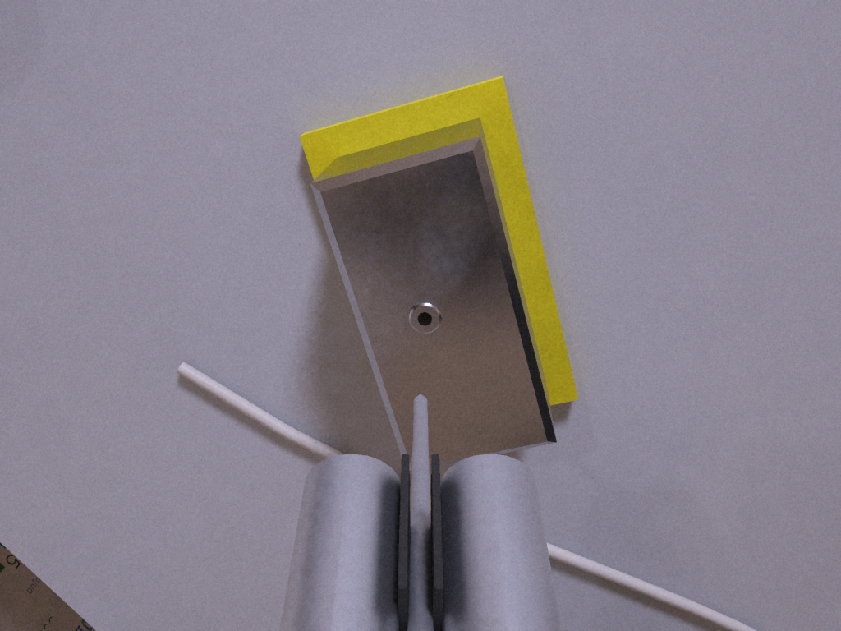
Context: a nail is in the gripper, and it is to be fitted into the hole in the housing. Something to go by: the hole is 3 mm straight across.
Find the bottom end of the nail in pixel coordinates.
(420, 395)

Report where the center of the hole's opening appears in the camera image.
(424, 319)

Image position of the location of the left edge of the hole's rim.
(417, 317)

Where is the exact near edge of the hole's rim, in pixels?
(426, 312)

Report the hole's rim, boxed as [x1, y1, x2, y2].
[417, 312, 432, 325]

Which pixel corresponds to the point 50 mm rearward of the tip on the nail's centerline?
(420, 542)

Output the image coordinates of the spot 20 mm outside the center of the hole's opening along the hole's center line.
(417, 359)

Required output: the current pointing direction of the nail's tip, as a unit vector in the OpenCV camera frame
[0.00, -0.22, 0.97]

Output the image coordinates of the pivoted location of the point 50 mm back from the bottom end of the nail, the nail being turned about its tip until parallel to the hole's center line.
(388, 598)

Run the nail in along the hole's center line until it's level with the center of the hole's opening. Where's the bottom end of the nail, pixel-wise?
(430, 334)

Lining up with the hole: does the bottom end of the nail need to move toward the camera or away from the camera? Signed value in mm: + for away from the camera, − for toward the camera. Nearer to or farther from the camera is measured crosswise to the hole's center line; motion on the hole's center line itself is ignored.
-3

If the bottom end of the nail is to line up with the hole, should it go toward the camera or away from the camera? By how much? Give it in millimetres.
Toward, 3 mm

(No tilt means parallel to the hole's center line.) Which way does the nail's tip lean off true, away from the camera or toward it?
Away

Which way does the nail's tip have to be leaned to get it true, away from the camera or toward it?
Toward

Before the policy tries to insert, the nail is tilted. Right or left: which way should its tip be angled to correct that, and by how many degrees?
Right, 3 degrees

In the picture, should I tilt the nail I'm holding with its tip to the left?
No
